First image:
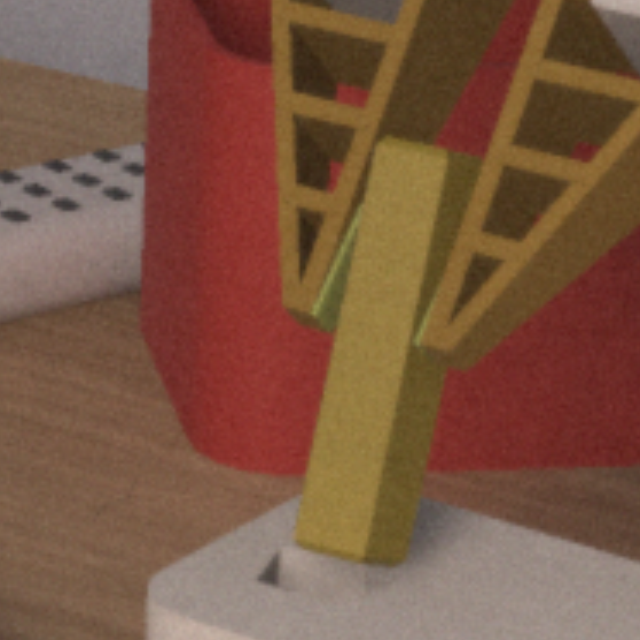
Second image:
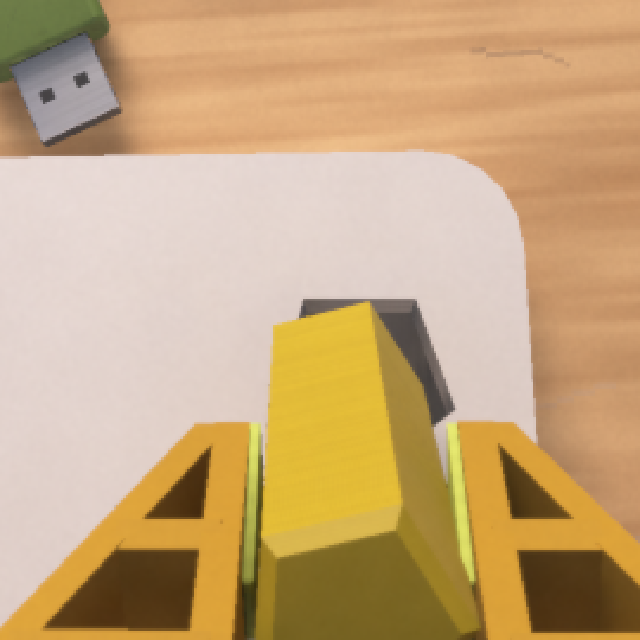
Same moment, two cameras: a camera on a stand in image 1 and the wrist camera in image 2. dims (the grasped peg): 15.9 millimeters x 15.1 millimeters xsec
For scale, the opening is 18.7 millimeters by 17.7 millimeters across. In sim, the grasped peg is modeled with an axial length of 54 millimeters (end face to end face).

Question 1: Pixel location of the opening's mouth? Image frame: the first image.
[326, 573]
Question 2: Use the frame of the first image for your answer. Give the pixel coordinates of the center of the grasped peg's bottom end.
[342, 555]
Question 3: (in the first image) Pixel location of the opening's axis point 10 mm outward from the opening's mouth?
[329, 501]
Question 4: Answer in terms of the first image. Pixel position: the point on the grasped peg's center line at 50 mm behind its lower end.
[421, 177]
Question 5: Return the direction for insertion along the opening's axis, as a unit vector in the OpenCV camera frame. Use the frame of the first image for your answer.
[-0.03, 0.97, 0.22]
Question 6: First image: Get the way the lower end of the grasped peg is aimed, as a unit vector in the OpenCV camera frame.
[-0.21, 0.97, -0.08]
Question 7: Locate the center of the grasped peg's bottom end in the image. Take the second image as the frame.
[337, 375]
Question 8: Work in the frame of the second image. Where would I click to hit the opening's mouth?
[361, 378]
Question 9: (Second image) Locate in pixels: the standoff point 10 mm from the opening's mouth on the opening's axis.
[362, 372]
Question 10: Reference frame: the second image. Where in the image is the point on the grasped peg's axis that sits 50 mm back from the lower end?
[355, 597]
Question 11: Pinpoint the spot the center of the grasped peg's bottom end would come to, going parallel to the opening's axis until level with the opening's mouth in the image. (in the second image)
[338, 377]
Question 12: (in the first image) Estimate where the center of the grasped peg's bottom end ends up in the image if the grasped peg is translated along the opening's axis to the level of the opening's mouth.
[341, 578]
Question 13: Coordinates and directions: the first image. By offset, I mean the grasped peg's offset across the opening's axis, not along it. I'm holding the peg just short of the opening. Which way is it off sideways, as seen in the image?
Right.
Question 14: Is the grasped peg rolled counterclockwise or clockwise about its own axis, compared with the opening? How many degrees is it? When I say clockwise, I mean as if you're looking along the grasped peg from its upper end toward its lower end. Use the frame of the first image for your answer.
Counterclockwise, 13 degrees
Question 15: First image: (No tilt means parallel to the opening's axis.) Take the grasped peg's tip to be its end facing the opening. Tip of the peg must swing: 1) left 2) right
2
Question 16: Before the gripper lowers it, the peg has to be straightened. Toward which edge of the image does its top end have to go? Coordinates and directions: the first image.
Left
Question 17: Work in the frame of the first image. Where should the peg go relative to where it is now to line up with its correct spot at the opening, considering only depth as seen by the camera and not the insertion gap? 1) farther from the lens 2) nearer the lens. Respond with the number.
1
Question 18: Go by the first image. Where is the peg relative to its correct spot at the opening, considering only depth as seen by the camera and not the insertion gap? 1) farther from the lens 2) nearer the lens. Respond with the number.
2
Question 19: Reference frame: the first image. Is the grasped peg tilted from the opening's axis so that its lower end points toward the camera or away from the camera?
Toward
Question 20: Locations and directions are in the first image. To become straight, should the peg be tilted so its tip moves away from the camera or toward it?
It should be tilted so its tip moves away from the camera.
